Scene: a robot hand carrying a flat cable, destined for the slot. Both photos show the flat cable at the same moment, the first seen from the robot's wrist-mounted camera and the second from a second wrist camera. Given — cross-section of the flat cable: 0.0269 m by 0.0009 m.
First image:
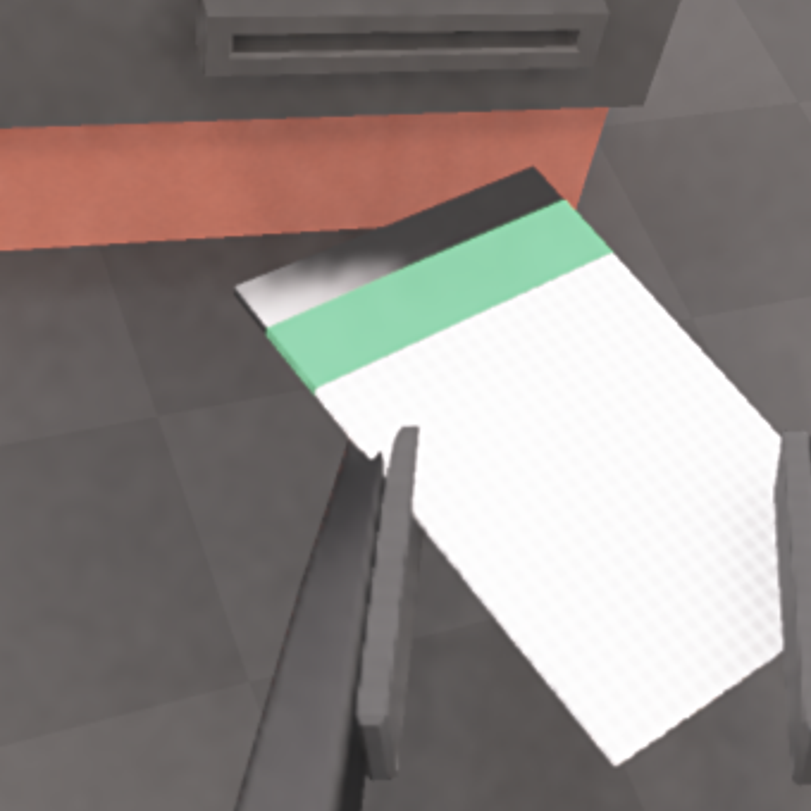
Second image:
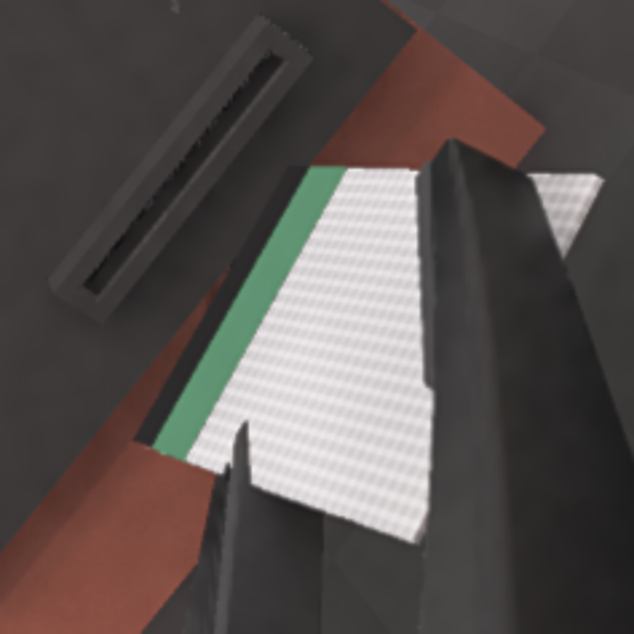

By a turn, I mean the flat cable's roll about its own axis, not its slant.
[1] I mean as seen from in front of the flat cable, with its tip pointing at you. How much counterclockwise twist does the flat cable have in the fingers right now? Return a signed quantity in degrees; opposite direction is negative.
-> 17

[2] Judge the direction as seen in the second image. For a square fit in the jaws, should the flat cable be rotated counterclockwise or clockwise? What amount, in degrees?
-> Counterclockwise, 17 degrees

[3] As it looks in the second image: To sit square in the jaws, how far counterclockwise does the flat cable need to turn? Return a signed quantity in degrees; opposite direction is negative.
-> 17

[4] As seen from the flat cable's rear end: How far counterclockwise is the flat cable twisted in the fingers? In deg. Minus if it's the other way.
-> -17
